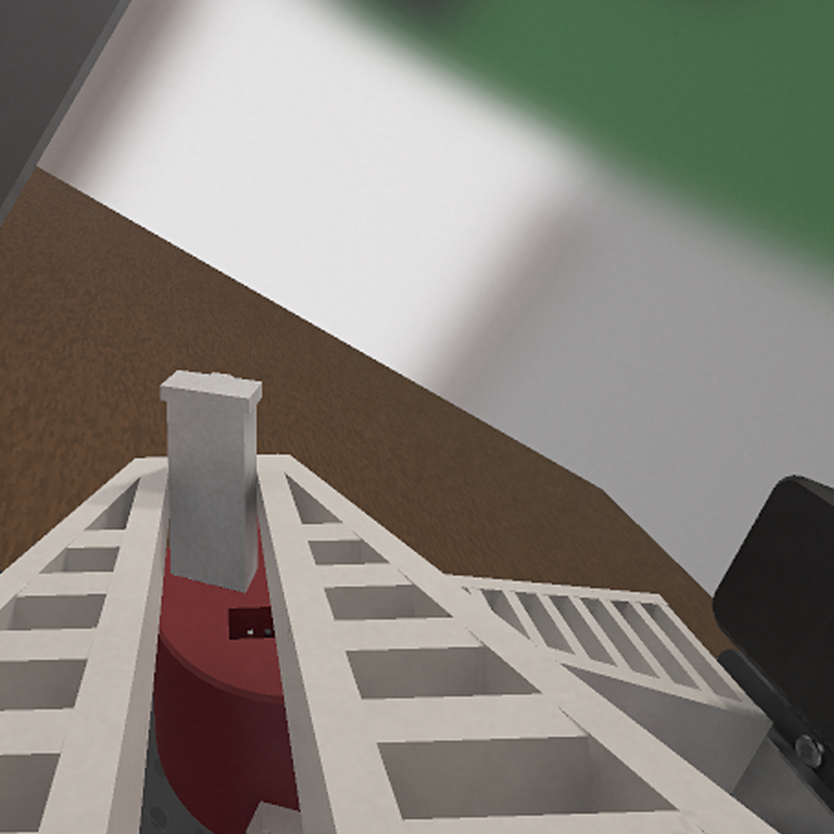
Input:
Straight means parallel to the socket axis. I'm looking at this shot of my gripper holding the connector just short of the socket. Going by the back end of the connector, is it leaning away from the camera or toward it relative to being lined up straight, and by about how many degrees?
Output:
Away from the camera, 2.3°
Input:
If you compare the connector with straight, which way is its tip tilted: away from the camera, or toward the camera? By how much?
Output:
Toward the camera, 2.3 degrees
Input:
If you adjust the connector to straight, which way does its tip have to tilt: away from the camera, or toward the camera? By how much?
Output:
Away from the camera, 2.3 degrees
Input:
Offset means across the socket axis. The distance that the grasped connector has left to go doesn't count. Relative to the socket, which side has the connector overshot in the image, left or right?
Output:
Left
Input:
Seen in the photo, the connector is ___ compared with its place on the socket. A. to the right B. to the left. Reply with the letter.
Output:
B
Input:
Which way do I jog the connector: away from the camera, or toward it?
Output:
away
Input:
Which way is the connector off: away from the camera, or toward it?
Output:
toward
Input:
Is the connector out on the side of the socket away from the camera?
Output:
No
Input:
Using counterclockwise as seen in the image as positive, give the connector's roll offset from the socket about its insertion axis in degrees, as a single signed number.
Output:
-22.1
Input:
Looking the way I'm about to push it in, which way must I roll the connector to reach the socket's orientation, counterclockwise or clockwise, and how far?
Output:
Counterclockwise, 22.1°.
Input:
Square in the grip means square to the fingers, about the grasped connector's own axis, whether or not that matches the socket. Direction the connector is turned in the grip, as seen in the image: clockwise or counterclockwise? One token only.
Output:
clockwise
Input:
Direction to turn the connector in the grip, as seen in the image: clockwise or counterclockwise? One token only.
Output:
counterclockwise
